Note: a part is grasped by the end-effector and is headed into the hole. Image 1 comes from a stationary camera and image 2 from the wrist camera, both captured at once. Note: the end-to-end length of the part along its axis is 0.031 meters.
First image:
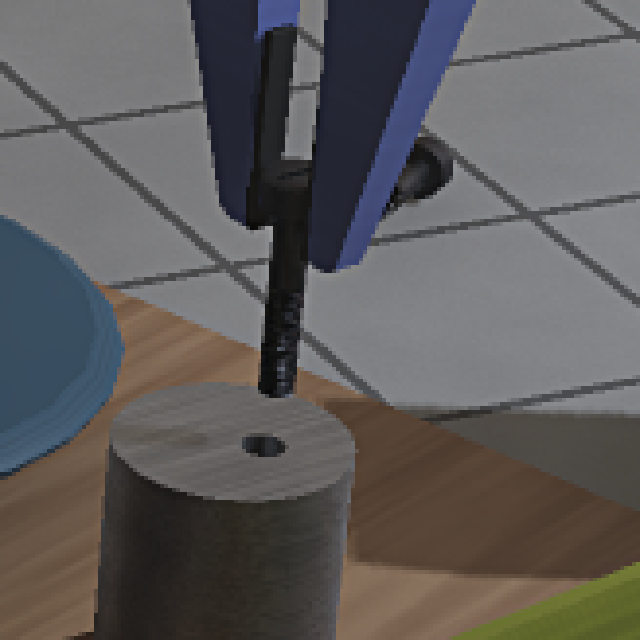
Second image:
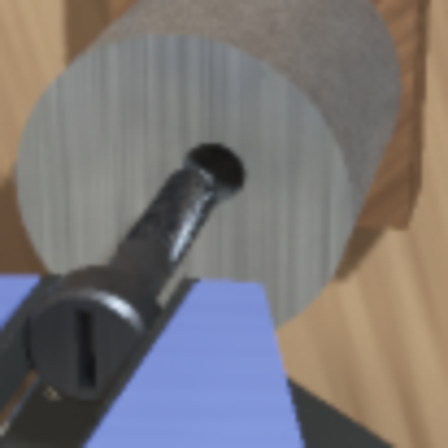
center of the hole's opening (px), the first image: (263, 445)
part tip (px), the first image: (275, 390)
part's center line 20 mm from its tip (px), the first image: (290, 251)
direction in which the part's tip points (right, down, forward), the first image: [-0.05, 0.82, 0.57]
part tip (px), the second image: (192, 191)
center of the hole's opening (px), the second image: (213, 172)
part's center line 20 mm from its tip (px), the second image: (129, 285)
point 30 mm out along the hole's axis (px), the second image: (121, 311)
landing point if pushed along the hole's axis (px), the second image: (213, 160)
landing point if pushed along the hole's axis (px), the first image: (270, 443)
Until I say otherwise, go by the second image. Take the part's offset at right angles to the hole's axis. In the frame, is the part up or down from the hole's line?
It's up from the line in the frame.
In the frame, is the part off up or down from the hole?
up
